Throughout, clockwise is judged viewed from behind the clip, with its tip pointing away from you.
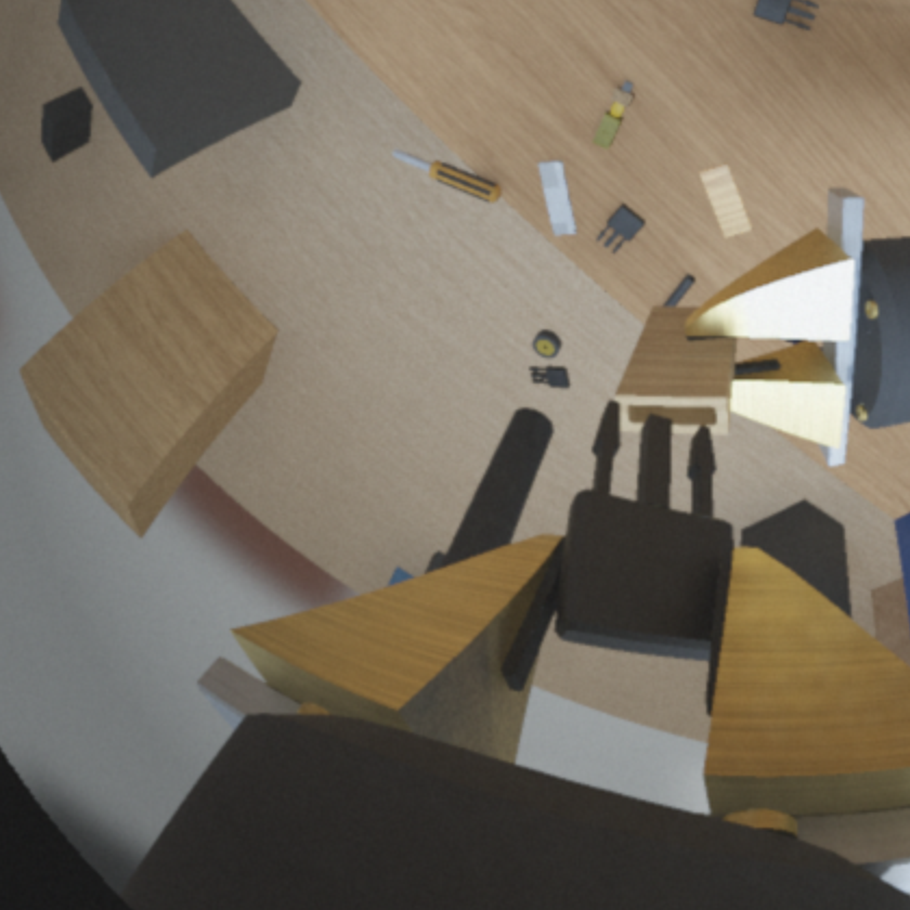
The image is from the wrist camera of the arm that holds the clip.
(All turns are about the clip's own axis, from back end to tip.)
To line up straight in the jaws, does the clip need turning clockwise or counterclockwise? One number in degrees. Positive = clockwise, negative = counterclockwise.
-28
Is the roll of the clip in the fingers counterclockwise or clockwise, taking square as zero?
clockwise
